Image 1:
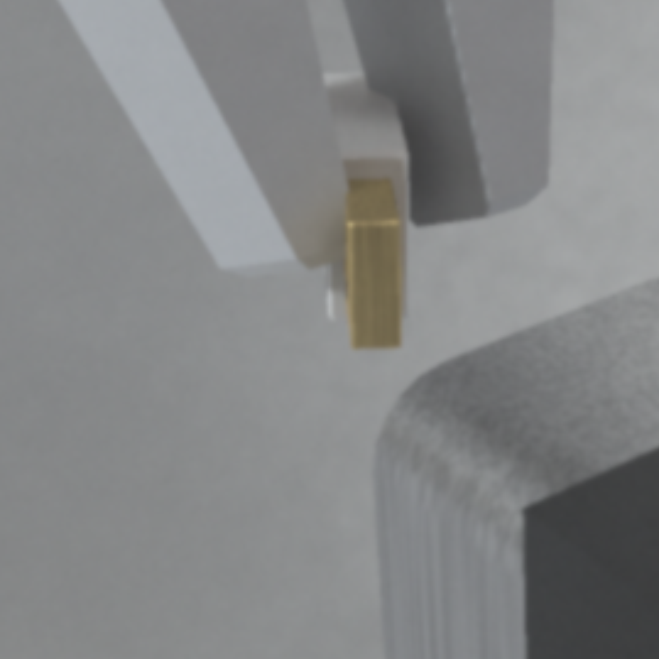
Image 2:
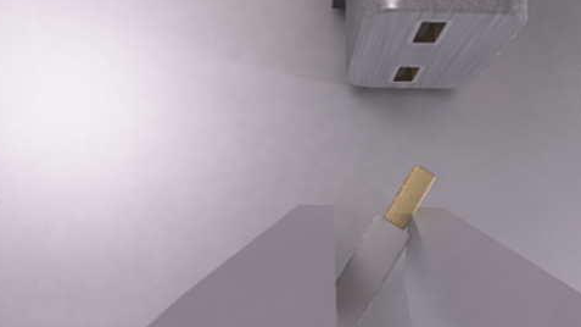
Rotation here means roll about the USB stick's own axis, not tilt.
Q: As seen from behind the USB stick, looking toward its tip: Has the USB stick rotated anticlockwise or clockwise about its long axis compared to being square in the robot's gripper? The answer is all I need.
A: Anticlockwise
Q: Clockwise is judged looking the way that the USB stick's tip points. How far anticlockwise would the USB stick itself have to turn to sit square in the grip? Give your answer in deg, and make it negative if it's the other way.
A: -3
